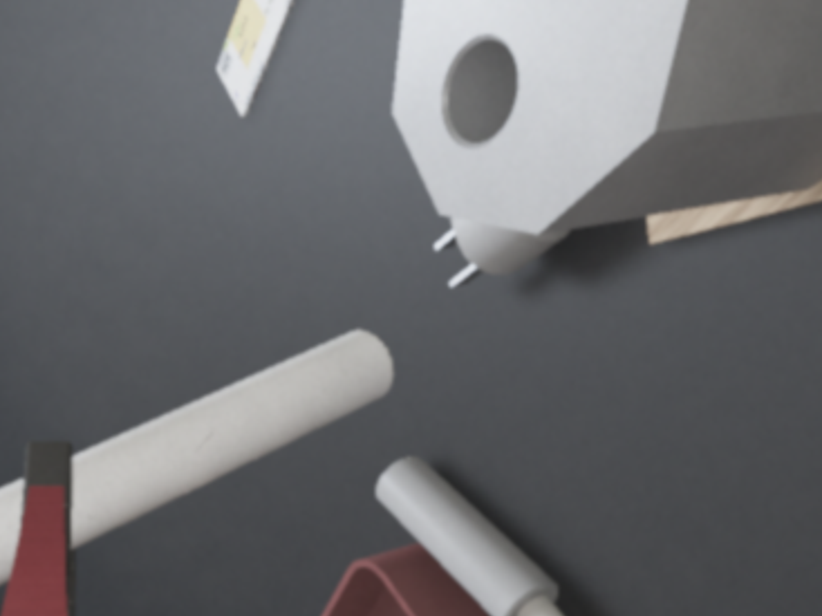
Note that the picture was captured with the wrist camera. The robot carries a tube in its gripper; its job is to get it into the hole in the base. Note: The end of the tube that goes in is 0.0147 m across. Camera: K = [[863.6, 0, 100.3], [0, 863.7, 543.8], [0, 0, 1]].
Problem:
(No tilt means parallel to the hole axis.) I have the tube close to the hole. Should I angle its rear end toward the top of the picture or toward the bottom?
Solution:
Top

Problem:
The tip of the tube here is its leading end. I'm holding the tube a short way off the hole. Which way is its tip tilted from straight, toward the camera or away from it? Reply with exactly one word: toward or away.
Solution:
away

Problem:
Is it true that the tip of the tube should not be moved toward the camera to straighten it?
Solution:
No

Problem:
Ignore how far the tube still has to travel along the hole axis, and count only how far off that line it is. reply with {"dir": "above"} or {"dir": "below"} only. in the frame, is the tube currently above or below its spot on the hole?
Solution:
{"dir": "below"}

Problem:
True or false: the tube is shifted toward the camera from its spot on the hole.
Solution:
False

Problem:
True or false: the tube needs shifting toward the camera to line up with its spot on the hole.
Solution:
True
